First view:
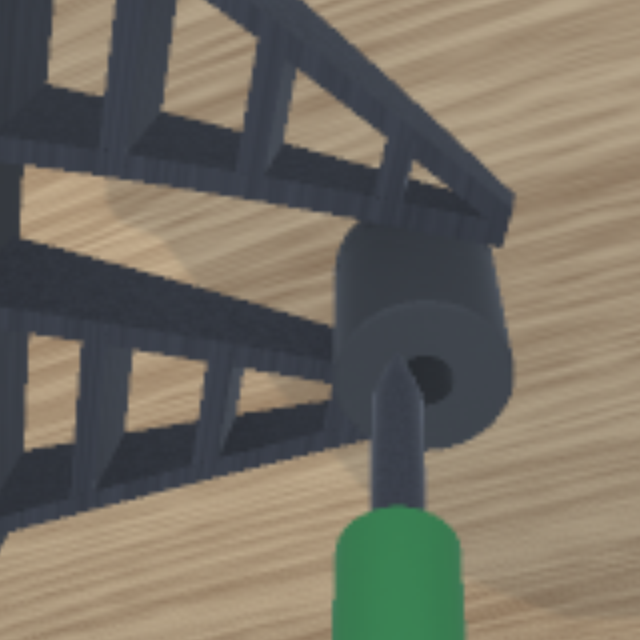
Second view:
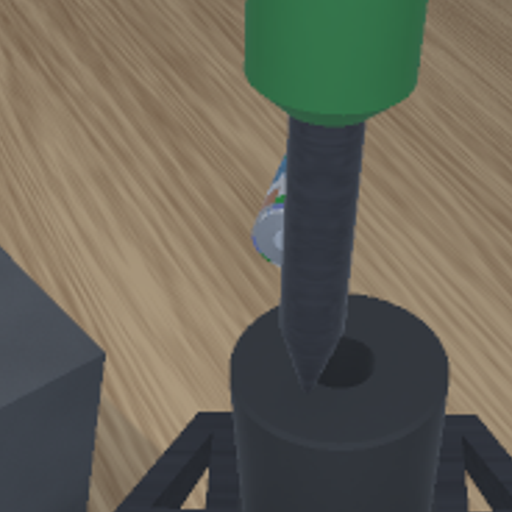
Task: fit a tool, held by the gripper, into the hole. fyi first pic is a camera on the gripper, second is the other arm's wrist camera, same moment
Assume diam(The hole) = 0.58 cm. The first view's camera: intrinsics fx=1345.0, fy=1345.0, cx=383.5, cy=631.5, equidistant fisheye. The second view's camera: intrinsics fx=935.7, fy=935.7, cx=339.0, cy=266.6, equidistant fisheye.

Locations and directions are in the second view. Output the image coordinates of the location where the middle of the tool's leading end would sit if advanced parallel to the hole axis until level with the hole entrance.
[307, 391]
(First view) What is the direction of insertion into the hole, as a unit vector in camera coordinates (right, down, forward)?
[-0.02, -0.69, 0.72]
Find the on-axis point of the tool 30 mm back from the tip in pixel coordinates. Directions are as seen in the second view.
[333, 36]
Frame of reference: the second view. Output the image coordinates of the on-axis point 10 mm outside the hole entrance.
[341, 265]
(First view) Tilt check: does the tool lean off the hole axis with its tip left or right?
right
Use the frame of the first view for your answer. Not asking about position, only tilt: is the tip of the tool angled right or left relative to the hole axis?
right
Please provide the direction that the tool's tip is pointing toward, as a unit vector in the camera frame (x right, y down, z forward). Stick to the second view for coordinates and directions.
[-0.07, 0.76, 0.64]
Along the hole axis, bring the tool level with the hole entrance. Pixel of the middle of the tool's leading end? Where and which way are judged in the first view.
[397, 354]
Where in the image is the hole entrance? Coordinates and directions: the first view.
[424, 380]
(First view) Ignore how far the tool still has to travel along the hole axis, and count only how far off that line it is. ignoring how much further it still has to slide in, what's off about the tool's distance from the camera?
it's too close
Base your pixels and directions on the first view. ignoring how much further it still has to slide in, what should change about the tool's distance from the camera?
make it farther
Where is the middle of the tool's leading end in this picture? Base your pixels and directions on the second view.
[307, 390]
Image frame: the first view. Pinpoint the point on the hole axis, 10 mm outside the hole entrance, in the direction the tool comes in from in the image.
[429, 440]
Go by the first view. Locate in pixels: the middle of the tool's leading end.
[397, 355]
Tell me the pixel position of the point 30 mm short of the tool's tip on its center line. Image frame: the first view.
[398, 572]
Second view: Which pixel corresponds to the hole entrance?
[339, 361]
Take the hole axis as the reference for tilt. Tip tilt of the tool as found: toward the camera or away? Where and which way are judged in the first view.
As found, the tip is tilted 3° toward the camera.
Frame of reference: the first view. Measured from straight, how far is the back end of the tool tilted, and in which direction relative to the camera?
3°, away from the camera
